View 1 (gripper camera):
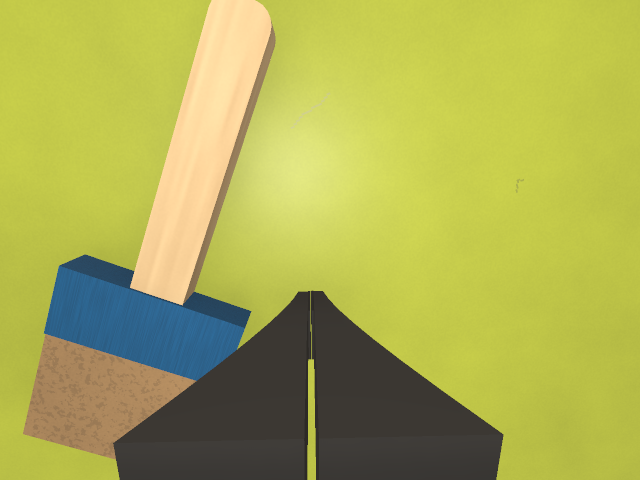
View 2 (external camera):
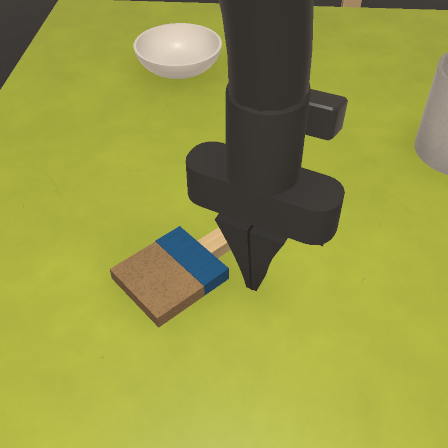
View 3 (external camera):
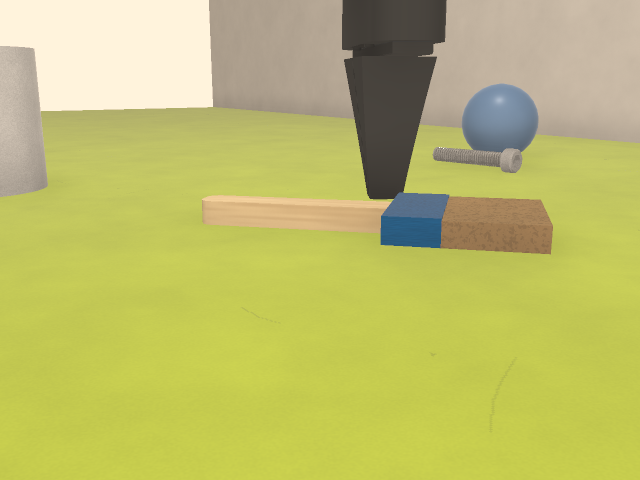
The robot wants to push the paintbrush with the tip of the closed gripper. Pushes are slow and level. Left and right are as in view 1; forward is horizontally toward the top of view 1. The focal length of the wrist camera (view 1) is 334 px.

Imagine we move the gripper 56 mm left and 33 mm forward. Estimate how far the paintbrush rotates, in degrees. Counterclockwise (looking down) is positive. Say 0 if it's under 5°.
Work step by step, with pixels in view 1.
The push goes from (310, 312) to (144, 223).
In view 1, it goes mostly left.
The center of mass is at (157, 309).
The push's line passes above the center of mass.
Pushing left, above the center of mass, turns it counterclockwise.
Answer: 21

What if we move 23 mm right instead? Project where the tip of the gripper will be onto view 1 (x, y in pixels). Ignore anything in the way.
(372, 312)

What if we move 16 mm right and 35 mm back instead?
(351, 393)
